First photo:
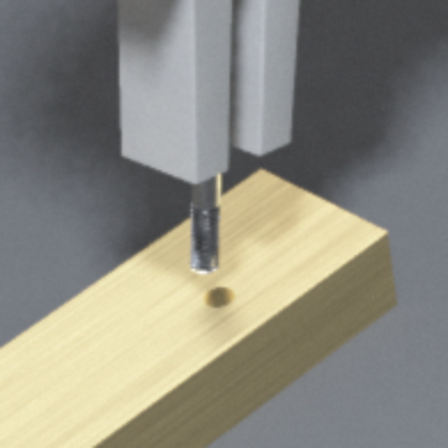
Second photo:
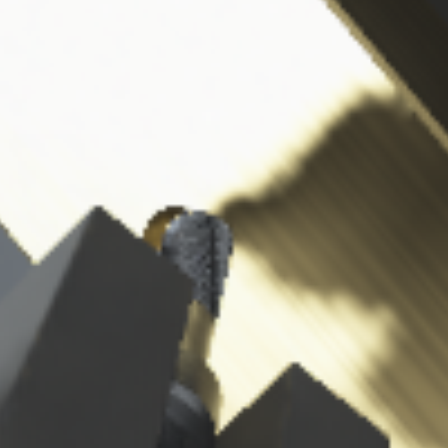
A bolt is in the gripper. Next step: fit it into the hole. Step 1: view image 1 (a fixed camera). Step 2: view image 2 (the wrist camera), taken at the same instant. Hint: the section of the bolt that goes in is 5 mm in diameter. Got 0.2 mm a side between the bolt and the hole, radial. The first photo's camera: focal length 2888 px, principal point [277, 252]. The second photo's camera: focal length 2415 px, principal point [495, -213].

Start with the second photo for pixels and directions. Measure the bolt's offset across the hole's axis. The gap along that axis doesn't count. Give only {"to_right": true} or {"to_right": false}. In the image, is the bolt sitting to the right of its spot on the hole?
{"to_right": true}

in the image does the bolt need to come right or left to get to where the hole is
left

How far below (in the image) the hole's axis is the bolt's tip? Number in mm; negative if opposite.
-1.7

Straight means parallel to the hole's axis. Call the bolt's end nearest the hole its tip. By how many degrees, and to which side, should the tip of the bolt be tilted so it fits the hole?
11° to the right

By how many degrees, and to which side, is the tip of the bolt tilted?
11° to the left
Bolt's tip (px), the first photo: [204, 267]
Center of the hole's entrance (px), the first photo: [219, 297]
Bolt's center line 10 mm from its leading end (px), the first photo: [205, 213]
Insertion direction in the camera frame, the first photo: [0.13, 0.78, 0.61]
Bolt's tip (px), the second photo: [199, 240]
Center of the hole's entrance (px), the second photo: [178, 242]
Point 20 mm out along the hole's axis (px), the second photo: [77, 341]
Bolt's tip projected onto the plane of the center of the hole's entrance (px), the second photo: [218, 221]
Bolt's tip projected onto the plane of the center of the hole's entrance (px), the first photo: [208, 287]

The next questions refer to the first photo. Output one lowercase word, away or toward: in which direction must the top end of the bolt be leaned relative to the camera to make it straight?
toward

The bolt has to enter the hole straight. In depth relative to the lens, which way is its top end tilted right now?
Away from the lens

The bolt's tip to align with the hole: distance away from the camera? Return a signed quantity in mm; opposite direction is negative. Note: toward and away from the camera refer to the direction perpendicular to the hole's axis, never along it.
-3.1

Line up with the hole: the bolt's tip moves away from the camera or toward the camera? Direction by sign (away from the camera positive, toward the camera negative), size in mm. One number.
-3.1
